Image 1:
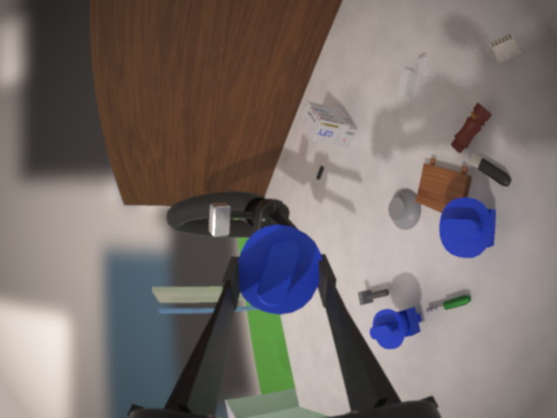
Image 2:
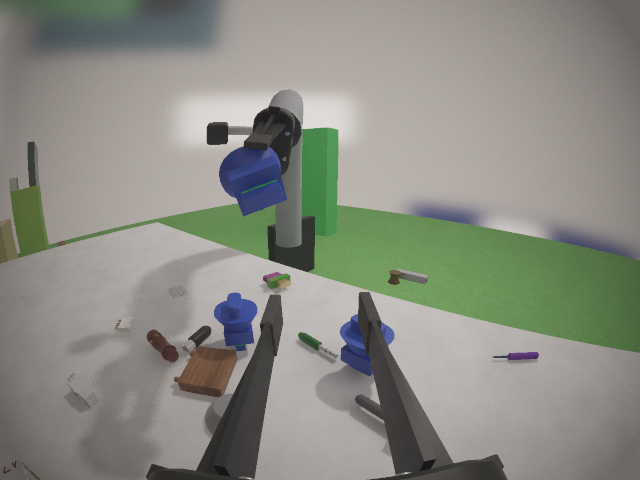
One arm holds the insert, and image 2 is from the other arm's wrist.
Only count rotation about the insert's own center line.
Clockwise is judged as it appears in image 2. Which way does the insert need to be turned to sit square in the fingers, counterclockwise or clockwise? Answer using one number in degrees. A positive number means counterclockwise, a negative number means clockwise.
-19.1

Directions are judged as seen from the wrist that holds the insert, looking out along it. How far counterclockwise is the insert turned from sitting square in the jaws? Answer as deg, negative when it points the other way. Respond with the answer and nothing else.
-19.1

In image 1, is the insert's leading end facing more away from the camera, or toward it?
away

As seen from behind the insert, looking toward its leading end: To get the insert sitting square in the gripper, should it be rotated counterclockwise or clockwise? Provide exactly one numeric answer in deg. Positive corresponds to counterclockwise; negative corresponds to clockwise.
+19.1

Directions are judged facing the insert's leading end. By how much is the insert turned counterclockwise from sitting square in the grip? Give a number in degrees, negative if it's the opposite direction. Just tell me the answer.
+19.1
